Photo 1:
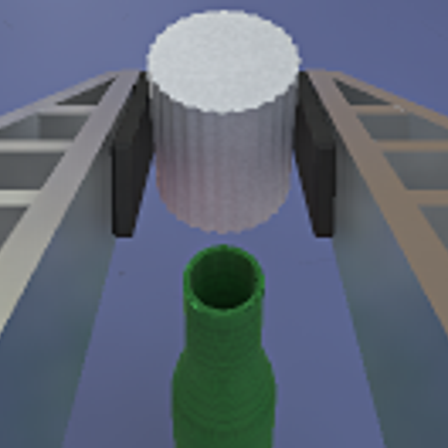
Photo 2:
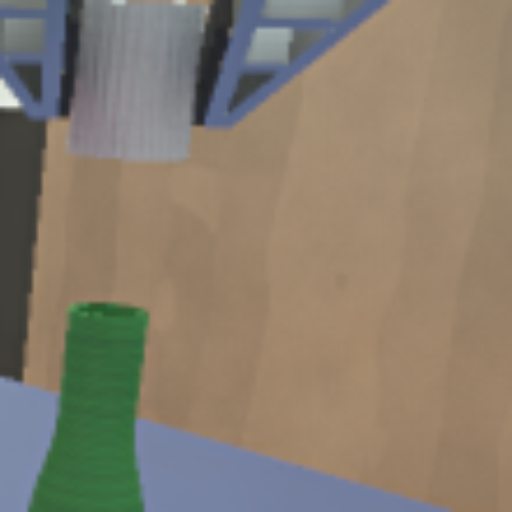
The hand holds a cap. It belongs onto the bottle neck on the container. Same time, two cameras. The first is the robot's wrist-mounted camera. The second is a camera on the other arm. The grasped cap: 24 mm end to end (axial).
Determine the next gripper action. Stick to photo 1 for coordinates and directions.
It's lined up and straight, so push it straight on.
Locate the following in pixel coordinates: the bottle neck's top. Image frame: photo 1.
[223, 279]
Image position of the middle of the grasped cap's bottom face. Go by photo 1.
[223, 177]
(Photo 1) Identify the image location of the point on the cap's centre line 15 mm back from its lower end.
[223, 107]
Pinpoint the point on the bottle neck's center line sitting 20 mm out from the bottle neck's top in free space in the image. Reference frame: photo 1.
[223, 205]
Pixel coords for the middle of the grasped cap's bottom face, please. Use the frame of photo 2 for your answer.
[126, 154]
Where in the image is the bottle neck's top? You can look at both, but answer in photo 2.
[109, 309]
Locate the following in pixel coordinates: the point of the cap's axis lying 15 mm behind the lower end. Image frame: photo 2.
[137, 62]
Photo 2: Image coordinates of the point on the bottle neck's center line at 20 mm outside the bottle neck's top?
[122, 194]
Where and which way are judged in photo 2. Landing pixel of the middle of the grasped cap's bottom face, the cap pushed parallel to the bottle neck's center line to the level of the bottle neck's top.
[109, 309]
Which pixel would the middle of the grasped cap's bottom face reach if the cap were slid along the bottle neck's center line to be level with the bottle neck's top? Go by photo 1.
[223, 279]
